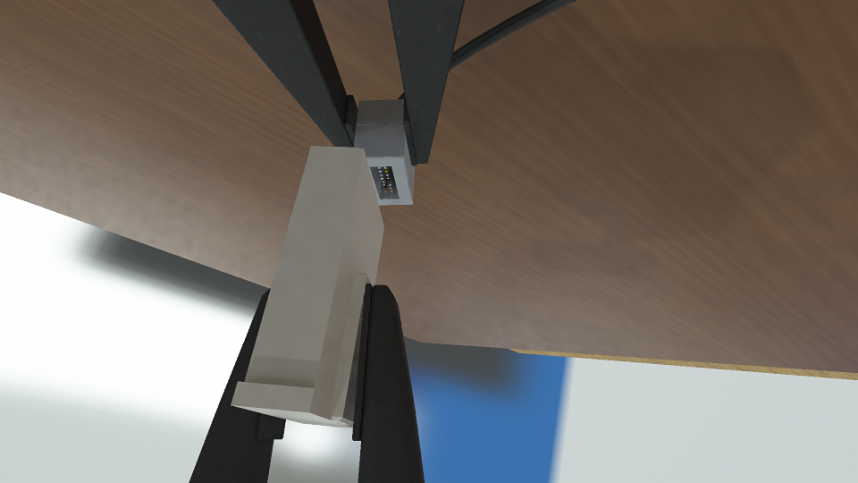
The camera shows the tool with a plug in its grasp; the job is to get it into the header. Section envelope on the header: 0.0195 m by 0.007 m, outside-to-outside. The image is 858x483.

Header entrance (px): [385, 183]
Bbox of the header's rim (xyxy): [369, 166, 399, 199]
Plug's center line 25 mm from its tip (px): [315, 372]
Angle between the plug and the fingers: 4.6°
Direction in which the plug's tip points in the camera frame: [0.09, -0.88, 0.46]
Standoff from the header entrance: 46 mm
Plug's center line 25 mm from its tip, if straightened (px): [332, 374]
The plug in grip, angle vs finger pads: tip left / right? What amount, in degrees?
Right, 4.1°
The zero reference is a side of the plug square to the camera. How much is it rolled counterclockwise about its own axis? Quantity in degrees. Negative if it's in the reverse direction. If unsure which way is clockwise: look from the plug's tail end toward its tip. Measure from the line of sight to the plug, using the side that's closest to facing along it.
17.7
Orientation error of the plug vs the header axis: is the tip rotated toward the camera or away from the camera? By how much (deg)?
Away, 1.2°
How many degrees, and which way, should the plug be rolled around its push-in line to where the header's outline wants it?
1.6° counterclockwise.
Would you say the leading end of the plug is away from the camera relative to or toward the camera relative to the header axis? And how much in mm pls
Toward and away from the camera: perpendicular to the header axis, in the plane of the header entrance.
Toward, 68 mm
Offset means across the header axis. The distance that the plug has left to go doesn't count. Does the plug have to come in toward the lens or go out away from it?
out
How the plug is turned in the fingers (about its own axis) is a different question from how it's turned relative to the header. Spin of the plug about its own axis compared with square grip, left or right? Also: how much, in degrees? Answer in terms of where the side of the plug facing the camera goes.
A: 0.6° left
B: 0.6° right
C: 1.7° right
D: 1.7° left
C
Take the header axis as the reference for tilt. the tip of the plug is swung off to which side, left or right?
right
